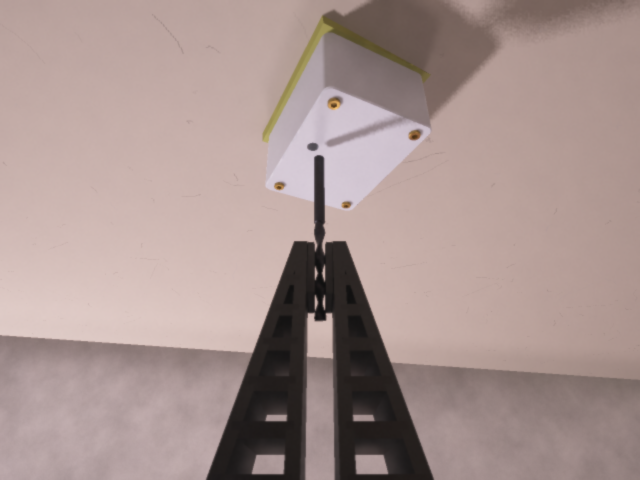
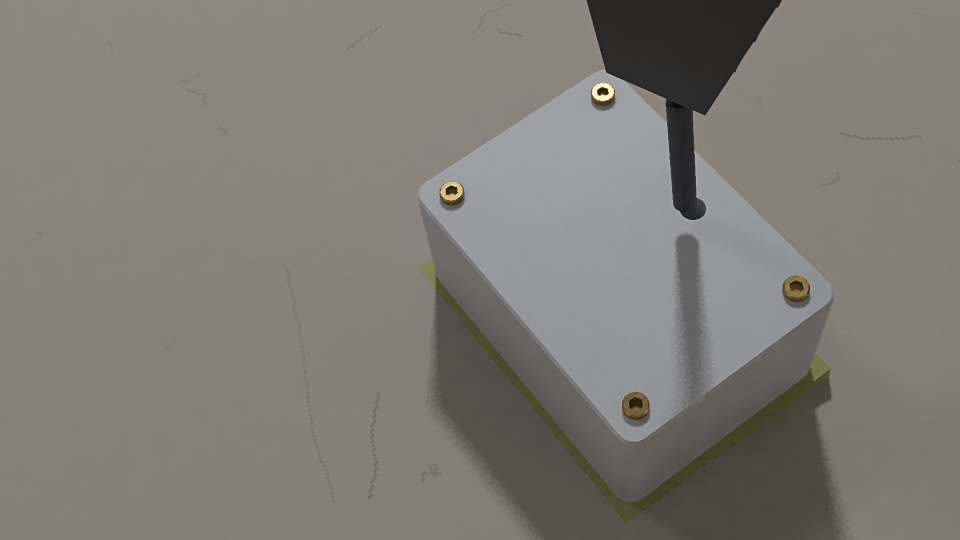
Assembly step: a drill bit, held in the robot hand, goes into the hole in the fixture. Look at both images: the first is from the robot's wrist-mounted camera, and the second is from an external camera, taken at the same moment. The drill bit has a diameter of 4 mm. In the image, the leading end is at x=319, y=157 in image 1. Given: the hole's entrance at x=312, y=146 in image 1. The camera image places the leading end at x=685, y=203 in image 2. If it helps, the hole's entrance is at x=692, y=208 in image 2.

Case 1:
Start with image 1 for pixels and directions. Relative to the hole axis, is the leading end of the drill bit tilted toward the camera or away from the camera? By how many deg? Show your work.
If it were straight, the drill bit would be seen about 49° from end-on
It's seen about 55° from end-on
Its rear end leans 55 - 49 = 6° away from the camera, so its leading end points toward the camera
So: toward, 6°
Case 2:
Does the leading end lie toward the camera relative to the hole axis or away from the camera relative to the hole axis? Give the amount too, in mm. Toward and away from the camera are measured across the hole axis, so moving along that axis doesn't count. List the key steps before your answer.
Image 1: leading end at x=319, y=157, hole at x=312, y=146
Image 2: leading end at x=685, y=203, hole at x=692, y=208
Let g be the gap along the axis, d the offset away from image 1's camera, and s the offset to the right in image 1
s ≈ 2.4 mm
In image 1 it looks 3.9 mm out along the axis: 0.74 g + 0.67 d - 0.01 s = 3.9
In image 2 it looks -1.4 mm across the axis (right is positive): -0.95 d - 0.31 s = -1.4
Solving: g = 4.7 mm, d = 0.7 mm
So: away, 0.7 mm
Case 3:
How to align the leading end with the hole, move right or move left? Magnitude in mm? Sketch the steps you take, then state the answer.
Leading end at x=319, y=157, hole at x=312, y=146
Gap along the axis ≈ 4.7 mm
Pushed straight in, it lands at x=319, y=148
Its miss has a component of 6.1 px right
Scale that way ≈ 2.58 px/mm
Offset = 6.1 / 2.58 = 2.4 mm
So: left, 2.4 mm
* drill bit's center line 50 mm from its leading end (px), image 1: x=320, y=283
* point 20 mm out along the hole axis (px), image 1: x=312, y=188
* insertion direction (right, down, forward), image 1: [-0.01, -0.88, 0.48]
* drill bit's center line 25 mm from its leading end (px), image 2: x=679, y=112
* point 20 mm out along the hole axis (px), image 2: x=700, y=143
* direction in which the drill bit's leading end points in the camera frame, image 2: [0.17, 0.51, 0.84]
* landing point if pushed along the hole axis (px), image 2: x=683, y=217
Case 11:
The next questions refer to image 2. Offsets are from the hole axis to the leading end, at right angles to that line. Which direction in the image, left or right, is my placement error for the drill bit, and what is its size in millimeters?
Left, 1.4 mm
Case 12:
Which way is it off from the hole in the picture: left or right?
Left
